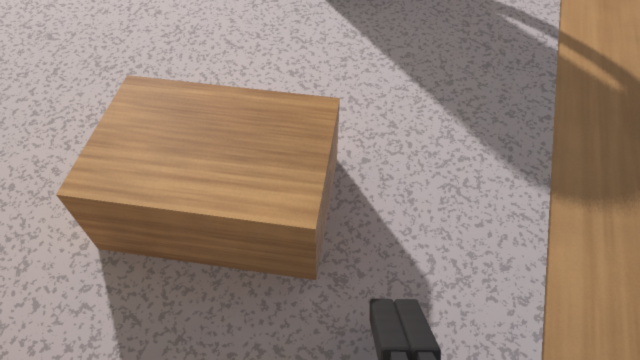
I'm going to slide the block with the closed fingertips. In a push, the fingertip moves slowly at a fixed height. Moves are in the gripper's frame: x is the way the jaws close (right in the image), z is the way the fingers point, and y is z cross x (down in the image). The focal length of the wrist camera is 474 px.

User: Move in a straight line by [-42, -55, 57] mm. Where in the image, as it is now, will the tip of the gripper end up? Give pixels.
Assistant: [283, 133]

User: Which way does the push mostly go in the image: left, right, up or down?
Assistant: up

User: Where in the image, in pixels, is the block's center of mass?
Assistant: [218, 174]

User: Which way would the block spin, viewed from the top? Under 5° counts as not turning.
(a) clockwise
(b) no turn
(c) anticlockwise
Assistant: c
